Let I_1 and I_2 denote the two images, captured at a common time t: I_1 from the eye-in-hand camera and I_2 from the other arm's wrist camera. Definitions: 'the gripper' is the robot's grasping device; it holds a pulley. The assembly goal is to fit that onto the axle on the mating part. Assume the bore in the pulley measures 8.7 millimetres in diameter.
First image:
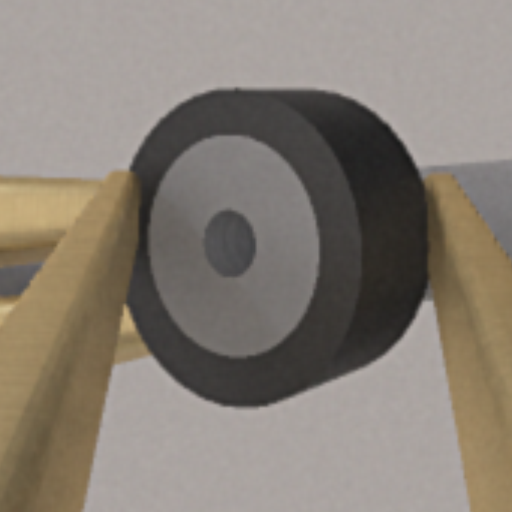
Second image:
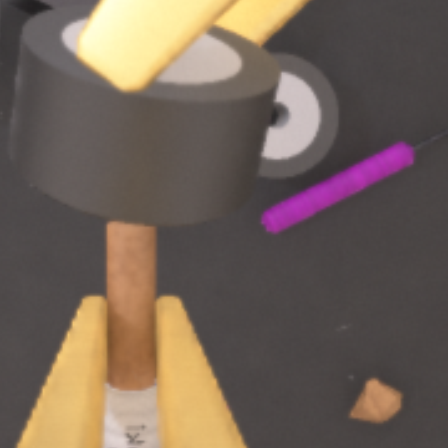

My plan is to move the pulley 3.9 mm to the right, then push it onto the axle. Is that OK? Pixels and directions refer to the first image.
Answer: Not yet. Swing the pulley's rear end 18° to the right and 10° toward the top of the picture, pivoting on its leading end. Then make that move, and slide it straight on.
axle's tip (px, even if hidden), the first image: (355, 232)
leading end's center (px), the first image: (312, 228)
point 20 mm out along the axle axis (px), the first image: (323, 219)
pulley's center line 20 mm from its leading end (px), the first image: (231, 243)
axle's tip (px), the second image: (131, 224)
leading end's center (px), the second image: (131, 162)
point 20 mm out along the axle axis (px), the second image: (131, 107)
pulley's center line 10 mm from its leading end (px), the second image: (141, 107)
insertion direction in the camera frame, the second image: [0.00, 1.00, 0.04]
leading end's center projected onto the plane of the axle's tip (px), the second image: (131, 229)
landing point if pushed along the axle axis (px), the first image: (331, 234)
